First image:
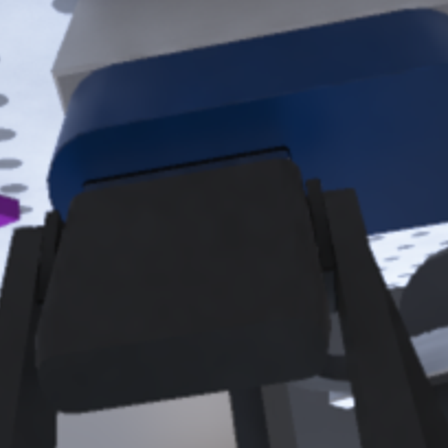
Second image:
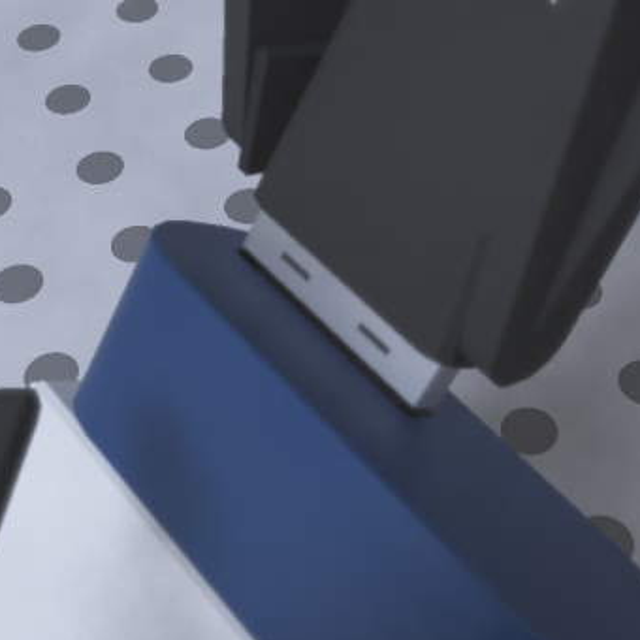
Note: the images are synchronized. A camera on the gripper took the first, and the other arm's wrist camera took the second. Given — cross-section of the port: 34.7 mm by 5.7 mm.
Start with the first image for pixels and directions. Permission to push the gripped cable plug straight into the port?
Yes. It's lined up and straight, so push it straight in.

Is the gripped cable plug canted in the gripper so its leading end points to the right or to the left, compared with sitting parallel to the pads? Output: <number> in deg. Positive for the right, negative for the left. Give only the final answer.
0

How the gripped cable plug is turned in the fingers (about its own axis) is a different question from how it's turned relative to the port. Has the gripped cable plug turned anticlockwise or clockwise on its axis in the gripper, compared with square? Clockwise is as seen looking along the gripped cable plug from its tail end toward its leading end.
anticlockwise
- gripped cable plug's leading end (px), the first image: (187,179)
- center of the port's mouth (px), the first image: (187,177)
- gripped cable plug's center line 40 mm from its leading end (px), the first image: (182,347)
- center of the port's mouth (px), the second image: (330,329)
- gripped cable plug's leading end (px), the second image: (334,323)
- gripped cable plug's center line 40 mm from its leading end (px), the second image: (512,17)
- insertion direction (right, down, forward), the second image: [-0.49, 0.76, 0.43]
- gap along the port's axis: 0.9 mm
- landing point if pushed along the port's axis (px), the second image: (331,329)
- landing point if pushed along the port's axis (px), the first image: (187,176)
